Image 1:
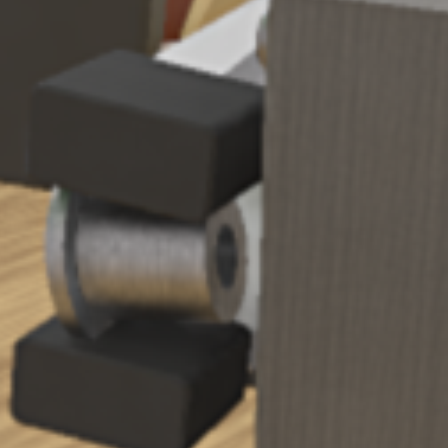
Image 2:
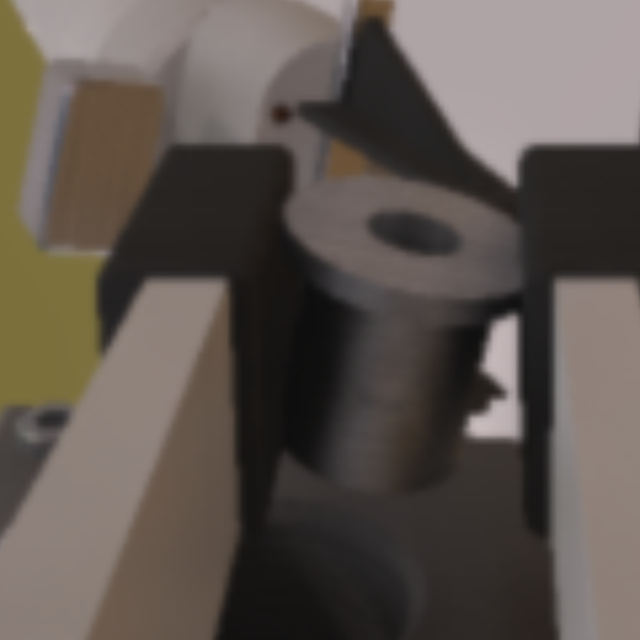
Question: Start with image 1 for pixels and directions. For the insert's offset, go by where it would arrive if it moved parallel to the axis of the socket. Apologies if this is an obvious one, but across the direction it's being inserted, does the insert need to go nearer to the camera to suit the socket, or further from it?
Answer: further

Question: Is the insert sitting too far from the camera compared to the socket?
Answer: No

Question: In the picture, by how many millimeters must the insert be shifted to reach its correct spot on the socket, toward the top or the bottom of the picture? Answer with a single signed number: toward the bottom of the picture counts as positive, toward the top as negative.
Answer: -6.2 mm

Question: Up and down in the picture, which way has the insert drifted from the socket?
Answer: Down

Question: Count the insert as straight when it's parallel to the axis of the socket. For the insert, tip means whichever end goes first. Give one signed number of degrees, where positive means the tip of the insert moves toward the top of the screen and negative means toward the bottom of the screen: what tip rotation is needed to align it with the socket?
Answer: -7

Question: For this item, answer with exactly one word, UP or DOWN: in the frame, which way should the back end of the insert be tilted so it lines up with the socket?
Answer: UP

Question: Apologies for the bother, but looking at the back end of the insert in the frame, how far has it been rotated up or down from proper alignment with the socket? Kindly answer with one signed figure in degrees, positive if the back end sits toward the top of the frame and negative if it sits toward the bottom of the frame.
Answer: -7°
